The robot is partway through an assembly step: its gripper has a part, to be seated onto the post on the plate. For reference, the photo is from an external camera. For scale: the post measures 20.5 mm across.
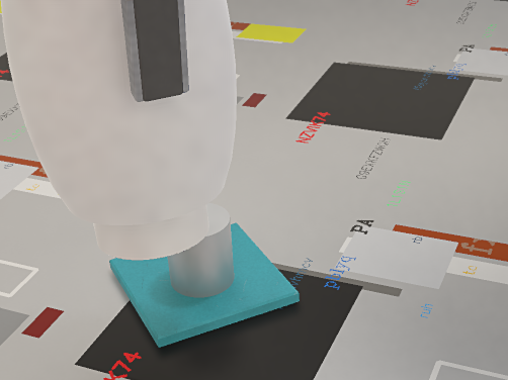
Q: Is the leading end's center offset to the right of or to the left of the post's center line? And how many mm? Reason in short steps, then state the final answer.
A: Leading end at [153, 234], post at [196, 219]
Gap along the axis ≈ 12.9 mm
Pushed straight on, it lands at [158, 272]
Its miss has a component of 43.4 px left
Scale that way ≈ 3.42 px/mm
Offset = 43.4 / 3.42 = 12.7 mm
Answer: left, 12.7 mm
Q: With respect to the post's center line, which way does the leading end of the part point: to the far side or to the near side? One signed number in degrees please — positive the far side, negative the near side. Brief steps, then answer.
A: If it were straight, the part would be seen about 58° from end-on
It's seen about 65° from end-on
Its top leans 65 - 58 = 7° to the far side, so its leading end points to the near side
Answer: -7
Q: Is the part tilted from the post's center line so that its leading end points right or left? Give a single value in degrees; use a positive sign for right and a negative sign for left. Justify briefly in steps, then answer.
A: Leading end at [153, 234]
50 mm back along its center line: [121, 49]
If it were straight, that would be at [129, 56]
The difference has a component of 7.2 px left
At about 4.19 px/mm, that's 7.2 / 4.19 = 1.7 mm
Its top leans asin(1.7 / 50) = 2° that way, so its leading end points right
Answer: +2
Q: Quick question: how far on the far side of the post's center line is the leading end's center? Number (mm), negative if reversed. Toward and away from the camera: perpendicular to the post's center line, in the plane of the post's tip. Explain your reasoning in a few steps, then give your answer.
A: Leading end at [153, 234], post at [196, 219]
Gap along the axis ≈ 12.9 mm
Pushed straight on, it lands at [158, 272]
Its miss has a component of 48.5 px to the near side
Scale that way ≈ 1.88 px/mm
Offset = 48.5 / 1.88 = 25.8 mm
Answer: -25.8
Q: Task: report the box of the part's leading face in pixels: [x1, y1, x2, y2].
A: [98, 210, 209, 260]
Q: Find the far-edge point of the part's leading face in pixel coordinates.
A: [152, 211]
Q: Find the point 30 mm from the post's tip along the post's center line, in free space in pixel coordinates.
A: [187, 129]
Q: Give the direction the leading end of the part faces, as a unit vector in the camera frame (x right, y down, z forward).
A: [0.11, 0.86, 0.50]
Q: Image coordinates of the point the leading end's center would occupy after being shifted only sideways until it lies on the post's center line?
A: [192, 182]
